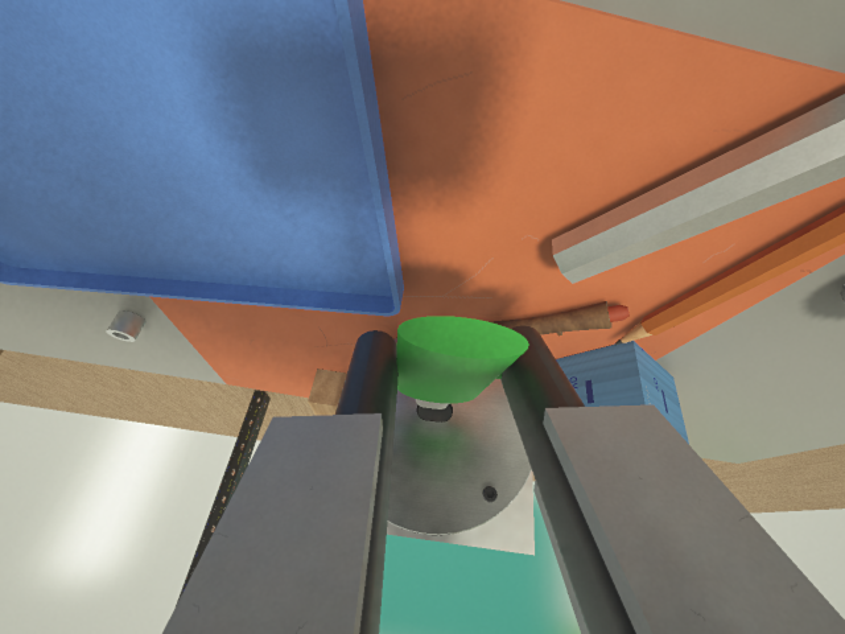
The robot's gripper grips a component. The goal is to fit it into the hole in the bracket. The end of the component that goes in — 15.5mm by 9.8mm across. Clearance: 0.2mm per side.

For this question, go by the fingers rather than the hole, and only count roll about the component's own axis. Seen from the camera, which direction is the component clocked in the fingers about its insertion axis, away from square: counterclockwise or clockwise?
clockwise

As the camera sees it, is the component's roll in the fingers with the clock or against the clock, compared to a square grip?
with the clock

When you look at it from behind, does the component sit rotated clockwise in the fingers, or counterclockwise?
clockwise

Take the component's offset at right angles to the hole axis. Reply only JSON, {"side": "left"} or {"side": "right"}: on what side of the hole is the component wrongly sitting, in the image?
{"side": "left"}

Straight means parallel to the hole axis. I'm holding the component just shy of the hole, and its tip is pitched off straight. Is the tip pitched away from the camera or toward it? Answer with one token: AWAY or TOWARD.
AWAY

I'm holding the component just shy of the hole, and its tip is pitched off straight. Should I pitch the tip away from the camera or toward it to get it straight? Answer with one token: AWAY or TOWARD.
TOWARD

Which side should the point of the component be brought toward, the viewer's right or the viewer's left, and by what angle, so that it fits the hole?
The viewer's right, 6°

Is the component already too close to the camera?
No

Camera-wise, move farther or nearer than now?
Nearer
